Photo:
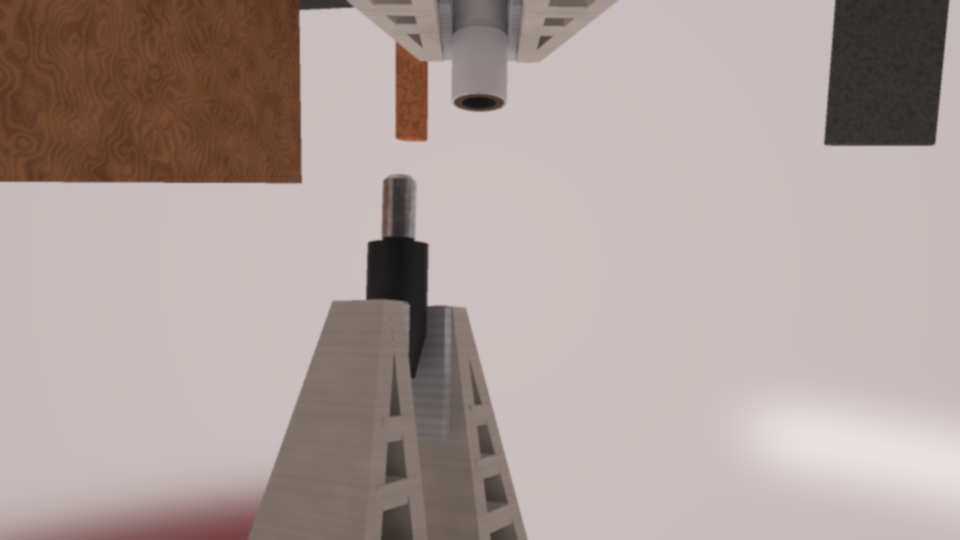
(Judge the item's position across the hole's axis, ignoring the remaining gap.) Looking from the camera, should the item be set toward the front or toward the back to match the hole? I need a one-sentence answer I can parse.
It should be set toward the back.
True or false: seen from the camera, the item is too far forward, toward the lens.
True
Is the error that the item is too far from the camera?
No
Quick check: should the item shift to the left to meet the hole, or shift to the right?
It should shift to the right.
